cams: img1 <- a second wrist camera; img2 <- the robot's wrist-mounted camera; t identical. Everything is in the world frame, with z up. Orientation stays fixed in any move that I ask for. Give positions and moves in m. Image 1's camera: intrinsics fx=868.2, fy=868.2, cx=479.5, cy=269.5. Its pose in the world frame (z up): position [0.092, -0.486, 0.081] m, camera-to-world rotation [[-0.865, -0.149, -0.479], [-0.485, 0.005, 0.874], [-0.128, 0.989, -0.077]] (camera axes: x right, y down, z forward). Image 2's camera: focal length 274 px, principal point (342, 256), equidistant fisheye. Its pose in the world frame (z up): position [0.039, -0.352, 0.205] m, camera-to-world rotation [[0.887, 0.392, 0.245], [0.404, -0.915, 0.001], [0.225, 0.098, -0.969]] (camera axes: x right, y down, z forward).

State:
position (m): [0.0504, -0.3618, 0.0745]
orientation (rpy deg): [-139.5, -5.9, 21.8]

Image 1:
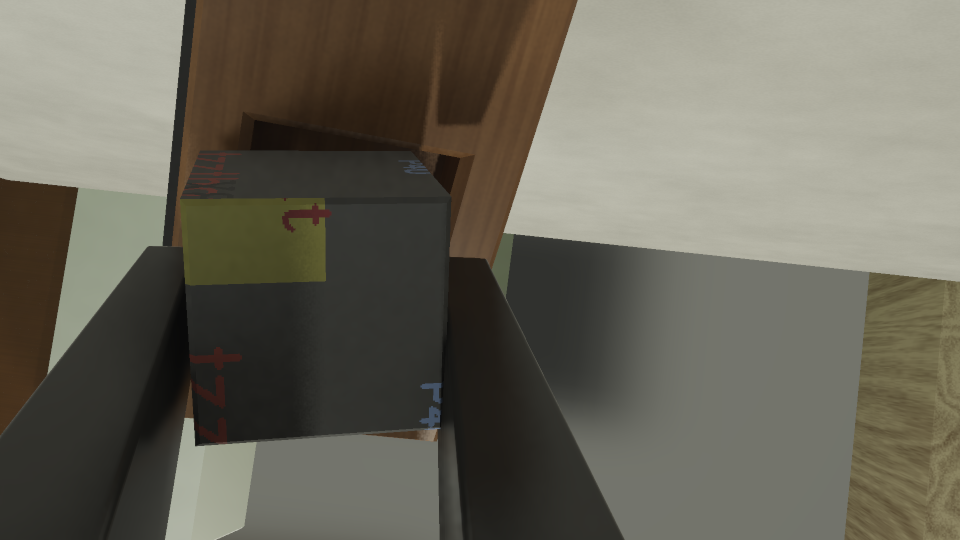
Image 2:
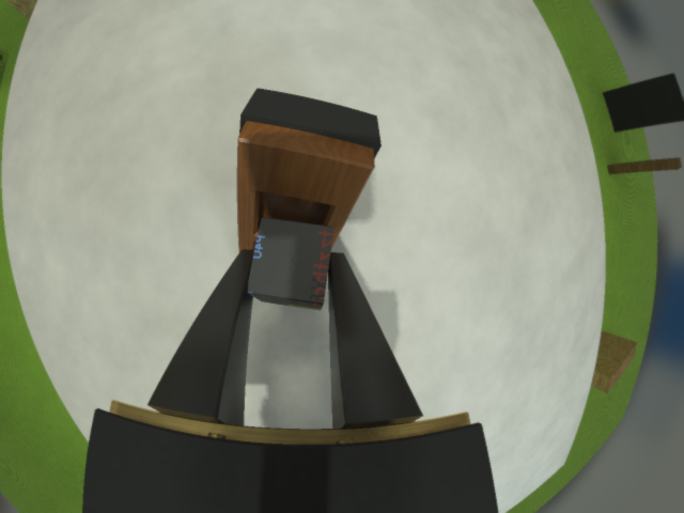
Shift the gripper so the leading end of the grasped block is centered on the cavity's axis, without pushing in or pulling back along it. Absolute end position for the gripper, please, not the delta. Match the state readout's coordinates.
[0.0453, -0.3631, 0.0744]

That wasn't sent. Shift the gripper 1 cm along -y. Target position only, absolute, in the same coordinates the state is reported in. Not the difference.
[0.0504, -0.3718, 0.0745]
